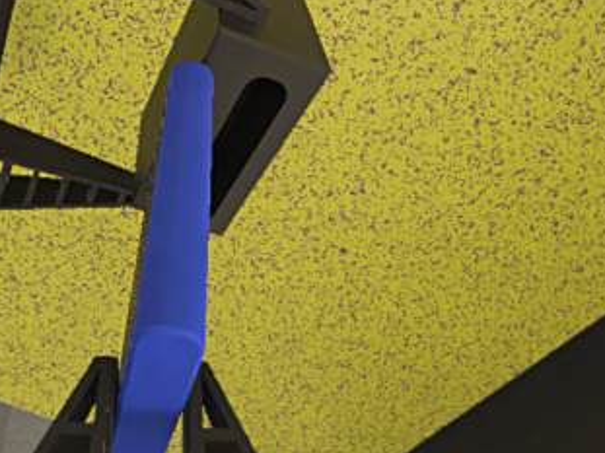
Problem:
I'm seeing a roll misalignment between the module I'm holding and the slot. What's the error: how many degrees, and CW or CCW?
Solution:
12° CCW

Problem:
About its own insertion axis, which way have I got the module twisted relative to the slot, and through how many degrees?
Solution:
Counterclockwise, through 12 degrees.

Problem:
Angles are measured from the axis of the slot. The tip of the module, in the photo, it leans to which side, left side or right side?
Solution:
right

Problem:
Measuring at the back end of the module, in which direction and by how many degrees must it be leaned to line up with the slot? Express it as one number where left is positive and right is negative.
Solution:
-3°

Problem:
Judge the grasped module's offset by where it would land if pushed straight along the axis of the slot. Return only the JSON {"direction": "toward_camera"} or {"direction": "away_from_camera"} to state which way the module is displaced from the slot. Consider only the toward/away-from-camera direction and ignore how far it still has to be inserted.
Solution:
{"direction": "toward_camera"}

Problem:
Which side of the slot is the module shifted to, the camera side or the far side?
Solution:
The camera side, 5 mm.

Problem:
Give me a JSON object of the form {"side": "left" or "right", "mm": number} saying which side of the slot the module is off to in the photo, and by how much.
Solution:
{"side": "left", "mm": 14}

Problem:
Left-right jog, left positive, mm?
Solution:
-14 mm

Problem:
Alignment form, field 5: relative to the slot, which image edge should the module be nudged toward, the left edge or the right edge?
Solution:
Right edge

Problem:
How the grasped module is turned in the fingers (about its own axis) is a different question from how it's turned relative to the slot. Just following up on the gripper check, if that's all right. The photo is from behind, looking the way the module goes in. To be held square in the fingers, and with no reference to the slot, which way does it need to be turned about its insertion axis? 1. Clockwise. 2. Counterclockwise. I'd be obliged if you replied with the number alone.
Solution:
2

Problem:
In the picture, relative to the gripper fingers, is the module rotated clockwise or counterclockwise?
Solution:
It's rotated clockwise.
